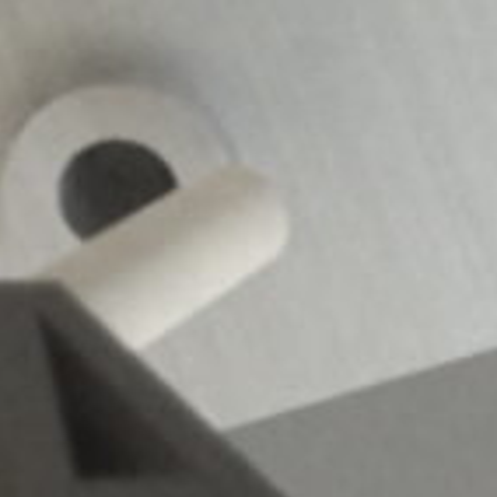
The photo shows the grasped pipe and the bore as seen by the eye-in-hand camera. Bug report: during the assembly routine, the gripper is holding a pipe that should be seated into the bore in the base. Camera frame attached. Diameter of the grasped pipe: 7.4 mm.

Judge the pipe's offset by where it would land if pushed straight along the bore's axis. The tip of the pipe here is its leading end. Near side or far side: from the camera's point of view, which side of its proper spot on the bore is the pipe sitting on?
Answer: Near side
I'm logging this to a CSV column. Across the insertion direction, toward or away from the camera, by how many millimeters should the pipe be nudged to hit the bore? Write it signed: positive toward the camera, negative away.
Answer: -4
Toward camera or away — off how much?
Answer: 4 mm toward the camera.
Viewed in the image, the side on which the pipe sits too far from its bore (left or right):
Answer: Right
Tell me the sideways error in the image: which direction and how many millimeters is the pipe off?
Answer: Right, 9 mm
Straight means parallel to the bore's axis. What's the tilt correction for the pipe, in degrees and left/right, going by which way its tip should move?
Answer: 23.1° left
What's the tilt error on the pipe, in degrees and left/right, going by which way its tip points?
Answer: 23.1° right
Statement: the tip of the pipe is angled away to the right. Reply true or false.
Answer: true
